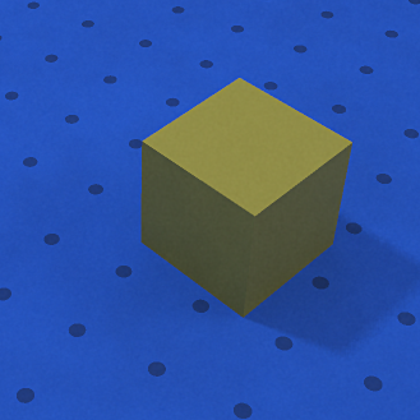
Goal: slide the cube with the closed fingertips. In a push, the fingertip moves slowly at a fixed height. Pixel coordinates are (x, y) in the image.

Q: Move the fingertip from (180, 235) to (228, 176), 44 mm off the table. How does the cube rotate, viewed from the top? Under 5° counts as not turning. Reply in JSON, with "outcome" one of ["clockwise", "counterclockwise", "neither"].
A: {"outcome": "neither"}
